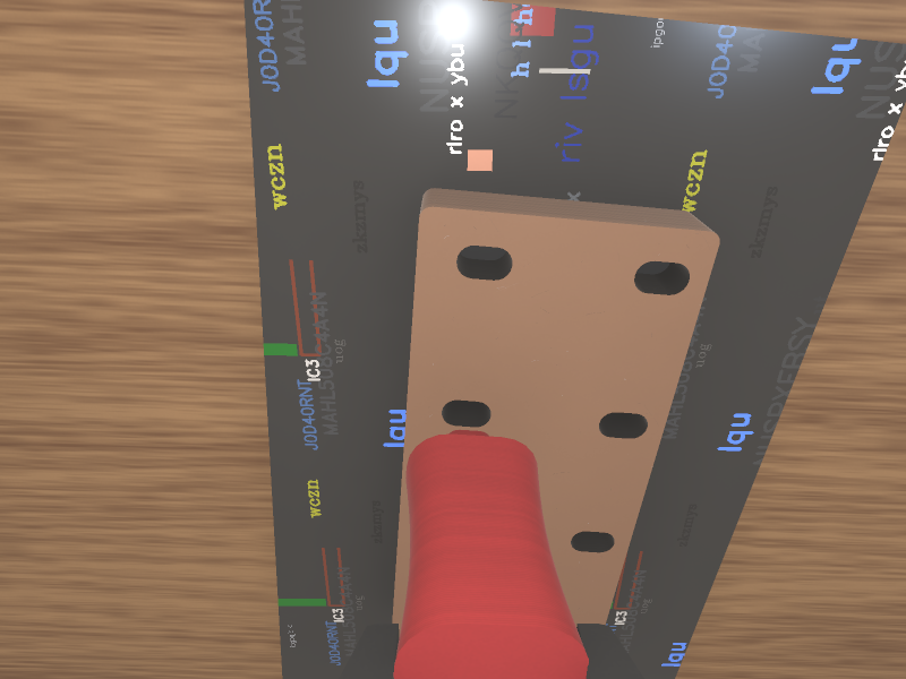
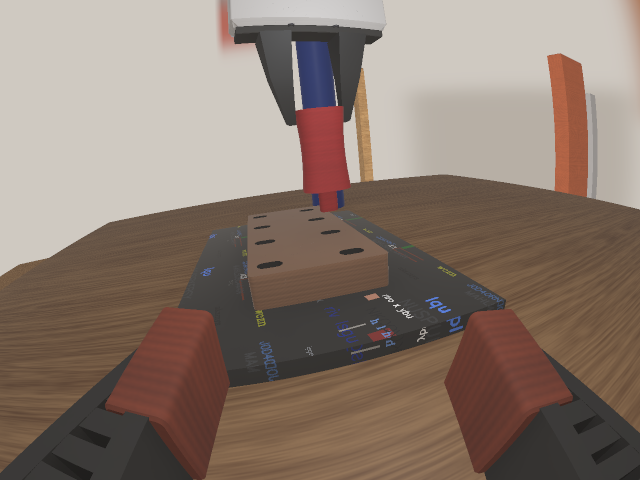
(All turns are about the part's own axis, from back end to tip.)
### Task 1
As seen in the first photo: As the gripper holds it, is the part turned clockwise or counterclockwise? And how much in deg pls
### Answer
clockwise, 5°

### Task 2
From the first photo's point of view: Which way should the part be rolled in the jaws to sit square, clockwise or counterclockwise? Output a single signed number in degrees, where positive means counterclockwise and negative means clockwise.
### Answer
5
